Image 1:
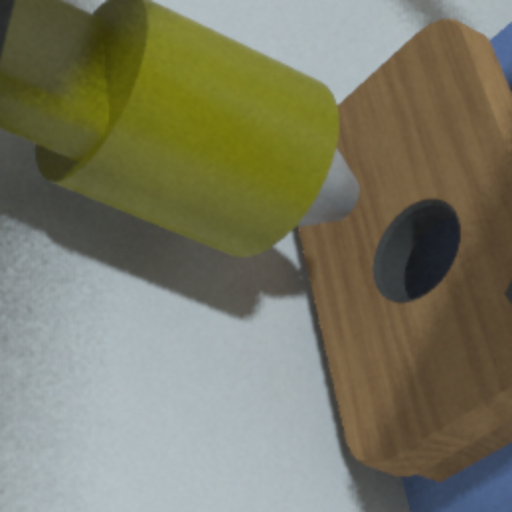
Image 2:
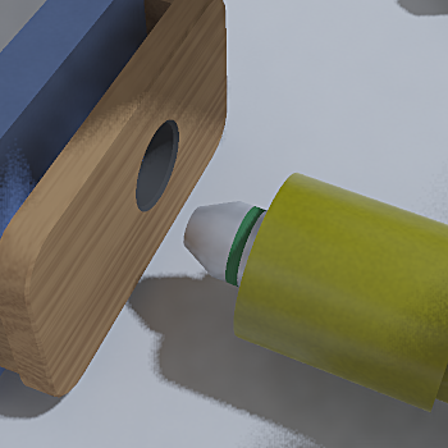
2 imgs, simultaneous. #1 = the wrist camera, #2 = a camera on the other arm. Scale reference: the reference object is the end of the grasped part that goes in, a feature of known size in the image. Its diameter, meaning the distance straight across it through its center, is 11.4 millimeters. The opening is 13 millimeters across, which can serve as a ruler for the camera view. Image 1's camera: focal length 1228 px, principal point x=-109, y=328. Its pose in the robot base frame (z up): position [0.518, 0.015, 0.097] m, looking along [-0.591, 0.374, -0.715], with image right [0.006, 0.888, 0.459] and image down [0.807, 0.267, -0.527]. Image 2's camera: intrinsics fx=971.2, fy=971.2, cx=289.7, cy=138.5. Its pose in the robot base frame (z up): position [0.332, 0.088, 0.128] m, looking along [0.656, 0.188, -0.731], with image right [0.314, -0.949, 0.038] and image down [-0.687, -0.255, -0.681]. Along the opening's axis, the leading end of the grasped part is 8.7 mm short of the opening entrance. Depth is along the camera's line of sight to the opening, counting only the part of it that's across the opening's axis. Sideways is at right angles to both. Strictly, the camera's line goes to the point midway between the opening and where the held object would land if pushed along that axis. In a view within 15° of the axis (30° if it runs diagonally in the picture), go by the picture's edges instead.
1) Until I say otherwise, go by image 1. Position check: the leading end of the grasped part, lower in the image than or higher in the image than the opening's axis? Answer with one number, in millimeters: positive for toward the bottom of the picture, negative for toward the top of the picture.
-2.2

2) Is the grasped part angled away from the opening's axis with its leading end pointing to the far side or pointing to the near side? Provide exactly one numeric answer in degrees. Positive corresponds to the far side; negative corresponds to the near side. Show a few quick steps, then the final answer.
Leading end at x=342, y=199
50 mm back along its center line: x=13, y=54
If it were straight, that would be at x=17, y=54
The difference has a component of 4.3 px to the far side
At about 3.05 px/mm, that's 4.3 / 3.05 = 1.4 mm
Its back end leans asin(1.4 / 50) = 2° that way, so its leading end points to the near side
Answer: -2

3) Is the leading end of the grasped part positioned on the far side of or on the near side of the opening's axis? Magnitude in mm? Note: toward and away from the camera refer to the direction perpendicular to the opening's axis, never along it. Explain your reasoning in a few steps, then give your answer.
Image 1: leading end at x=342, y=199, opening at x=415, y=250
Image 2: leading end at x=192, y=226, opening at x=158, y=165
Let g be the gap along the axis, d the offset away from image 1's camera, and s the offset downward in image 1
s ≈ -2.2 mm
In image 1 it looks 11.0 mm out along the axis: 0.76 g + 0.65 d + 0.01 s = 11.0
In image 2 it looks 6.7 mm across the axis (down is positive): 1.0 d + 0.04 s = 6.7
Solving: g = 8.7 mm, d = 6.8 mm
Answer: 6.8 mm to the far side

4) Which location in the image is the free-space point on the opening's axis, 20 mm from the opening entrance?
x=295, y=198

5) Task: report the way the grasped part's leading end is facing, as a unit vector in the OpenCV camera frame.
[0.90, 0.31, 0.32]

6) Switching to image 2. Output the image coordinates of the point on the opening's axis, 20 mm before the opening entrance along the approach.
x=284, y=206

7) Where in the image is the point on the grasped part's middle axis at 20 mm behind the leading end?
x=323, y=274

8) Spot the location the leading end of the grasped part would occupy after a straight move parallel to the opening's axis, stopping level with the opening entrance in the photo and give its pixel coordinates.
x=138, y=208

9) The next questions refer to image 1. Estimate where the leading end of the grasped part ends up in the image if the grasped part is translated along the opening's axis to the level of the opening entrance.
x=391, y=221
